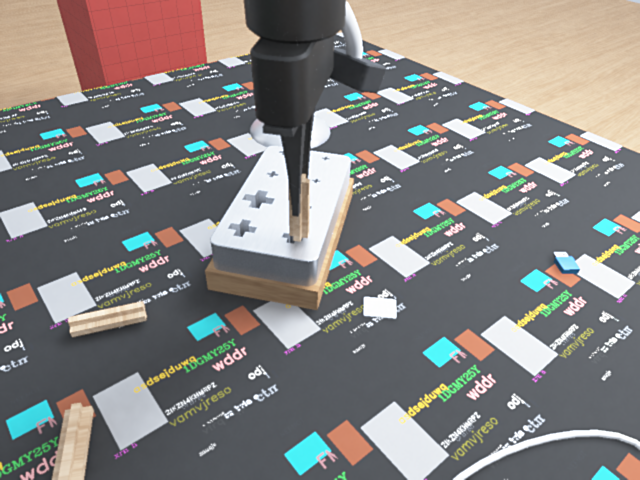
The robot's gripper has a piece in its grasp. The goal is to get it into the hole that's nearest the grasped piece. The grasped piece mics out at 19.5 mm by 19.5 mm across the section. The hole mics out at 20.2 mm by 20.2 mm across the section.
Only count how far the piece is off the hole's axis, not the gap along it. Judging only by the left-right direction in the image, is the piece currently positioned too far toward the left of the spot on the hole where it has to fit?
No
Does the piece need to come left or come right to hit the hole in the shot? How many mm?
Left, 7 mm
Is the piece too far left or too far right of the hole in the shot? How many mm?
Right, 7 mm
